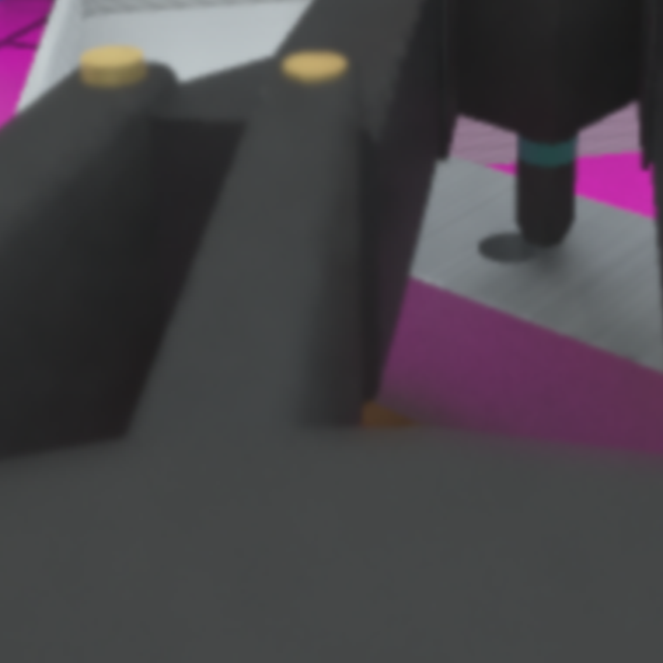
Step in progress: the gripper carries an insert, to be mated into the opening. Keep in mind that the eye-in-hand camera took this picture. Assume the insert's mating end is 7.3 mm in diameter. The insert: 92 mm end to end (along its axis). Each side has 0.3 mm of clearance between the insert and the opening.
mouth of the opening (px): (510, 247)
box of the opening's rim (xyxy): [477, 232, 543, 263]
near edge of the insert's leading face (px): (544, 247)
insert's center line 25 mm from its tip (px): (550, 42)
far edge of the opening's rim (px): (510, 232)
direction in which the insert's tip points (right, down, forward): [-0.03, 0.94, 0.35]
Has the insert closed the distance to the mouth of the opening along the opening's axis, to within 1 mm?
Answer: yes
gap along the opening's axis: 0.2 mm
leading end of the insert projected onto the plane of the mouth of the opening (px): (544, 239)
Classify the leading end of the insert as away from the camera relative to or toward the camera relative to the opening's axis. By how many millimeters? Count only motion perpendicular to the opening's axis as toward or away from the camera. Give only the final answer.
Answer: away, 1.9 mm
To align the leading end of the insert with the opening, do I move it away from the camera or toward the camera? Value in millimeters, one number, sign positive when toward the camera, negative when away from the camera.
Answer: +1.9
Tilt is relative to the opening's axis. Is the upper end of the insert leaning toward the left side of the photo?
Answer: No
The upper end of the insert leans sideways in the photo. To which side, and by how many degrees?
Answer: Right, 2°
